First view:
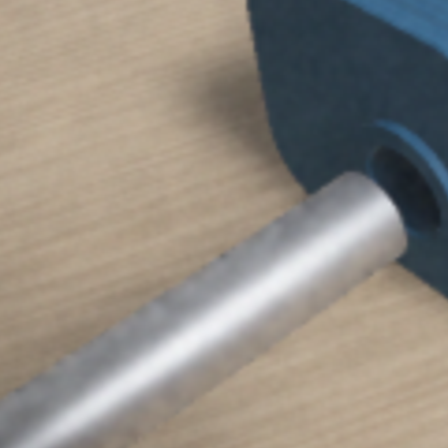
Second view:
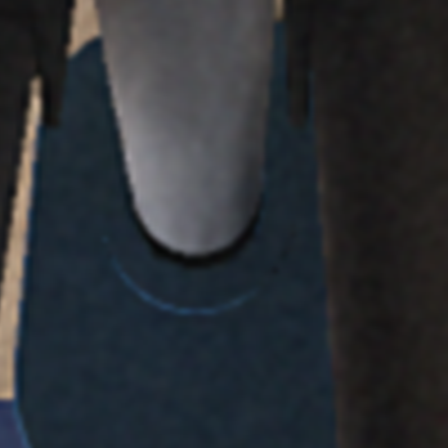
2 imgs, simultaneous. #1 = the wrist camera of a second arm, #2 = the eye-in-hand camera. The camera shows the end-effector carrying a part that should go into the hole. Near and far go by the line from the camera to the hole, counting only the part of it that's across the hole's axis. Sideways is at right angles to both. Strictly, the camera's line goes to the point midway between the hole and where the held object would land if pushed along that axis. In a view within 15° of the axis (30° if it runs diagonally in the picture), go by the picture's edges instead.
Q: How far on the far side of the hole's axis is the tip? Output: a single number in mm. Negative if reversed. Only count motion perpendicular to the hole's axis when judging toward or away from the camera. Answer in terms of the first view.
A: 0.0

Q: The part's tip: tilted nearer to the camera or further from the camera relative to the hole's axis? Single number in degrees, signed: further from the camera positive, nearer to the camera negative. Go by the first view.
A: 0.1

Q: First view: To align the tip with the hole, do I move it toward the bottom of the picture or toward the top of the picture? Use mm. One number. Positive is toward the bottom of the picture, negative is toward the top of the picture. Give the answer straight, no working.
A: 0.1
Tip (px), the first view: [372, 214]
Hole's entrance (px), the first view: [402, 193]
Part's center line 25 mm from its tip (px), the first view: [222, 317]
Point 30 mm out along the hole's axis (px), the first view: [226, 315]
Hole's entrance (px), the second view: [197, 193]
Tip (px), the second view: [197, 179]
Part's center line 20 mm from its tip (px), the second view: [193, 117]
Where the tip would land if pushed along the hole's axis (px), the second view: [198, 194]
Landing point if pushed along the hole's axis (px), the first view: [402, 193]
